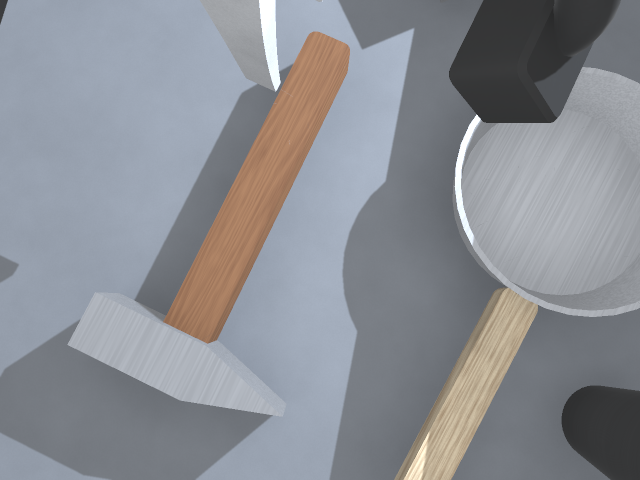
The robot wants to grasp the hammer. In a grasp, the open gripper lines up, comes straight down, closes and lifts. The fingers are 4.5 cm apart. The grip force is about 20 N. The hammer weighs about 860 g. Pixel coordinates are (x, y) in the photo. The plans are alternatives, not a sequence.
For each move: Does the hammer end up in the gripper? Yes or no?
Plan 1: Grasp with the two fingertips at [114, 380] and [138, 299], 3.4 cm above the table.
No
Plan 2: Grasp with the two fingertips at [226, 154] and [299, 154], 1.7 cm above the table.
No
